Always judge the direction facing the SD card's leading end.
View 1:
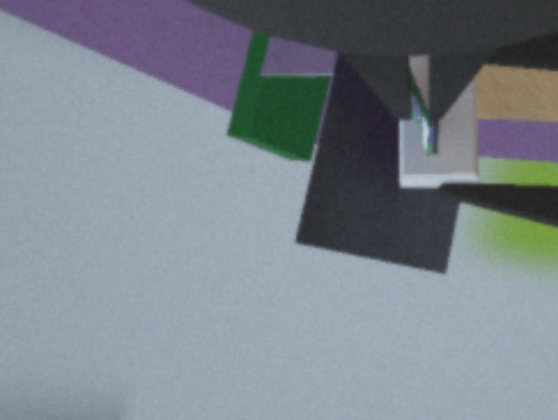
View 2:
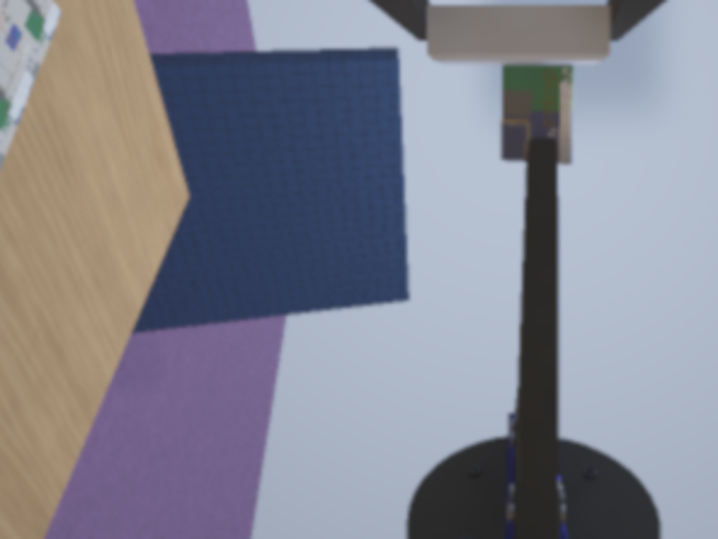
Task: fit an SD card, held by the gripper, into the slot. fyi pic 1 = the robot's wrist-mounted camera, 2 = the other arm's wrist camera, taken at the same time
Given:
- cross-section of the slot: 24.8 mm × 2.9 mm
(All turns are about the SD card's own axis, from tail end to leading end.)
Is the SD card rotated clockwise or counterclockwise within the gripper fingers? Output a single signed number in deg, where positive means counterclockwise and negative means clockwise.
-20

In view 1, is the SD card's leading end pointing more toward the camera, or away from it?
away
